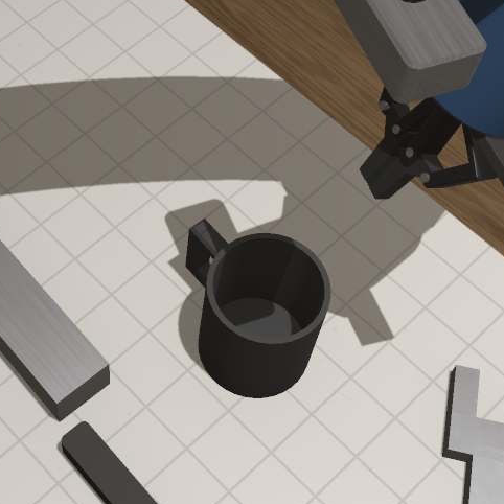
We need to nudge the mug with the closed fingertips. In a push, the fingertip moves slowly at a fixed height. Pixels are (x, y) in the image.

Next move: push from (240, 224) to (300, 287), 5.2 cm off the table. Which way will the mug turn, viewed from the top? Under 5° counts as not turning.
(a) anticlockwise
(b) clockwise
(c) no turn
b
